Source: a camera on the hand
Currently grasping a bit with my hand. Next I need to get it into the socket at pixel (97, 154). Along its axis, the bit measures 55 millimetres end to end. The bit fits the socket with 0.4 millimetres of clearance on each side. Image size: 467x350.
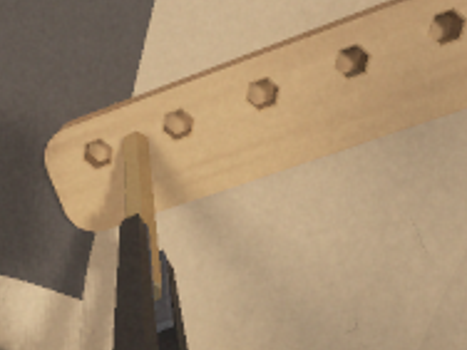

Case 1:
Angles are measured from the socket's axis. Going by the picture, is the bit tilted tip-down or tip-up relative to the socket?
tip-up
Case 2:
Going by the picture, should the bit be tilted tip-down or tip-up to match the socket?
tip-down
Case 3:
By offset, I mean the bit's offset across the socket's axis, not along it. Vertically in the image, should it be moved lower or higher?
Lower
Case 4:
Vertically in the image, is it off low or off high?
High
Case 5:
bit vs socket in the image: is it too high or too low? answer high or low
high
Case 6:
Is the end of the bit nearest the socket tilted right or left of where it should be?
left
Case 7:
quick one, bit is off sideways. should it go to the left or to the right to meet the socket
to the left
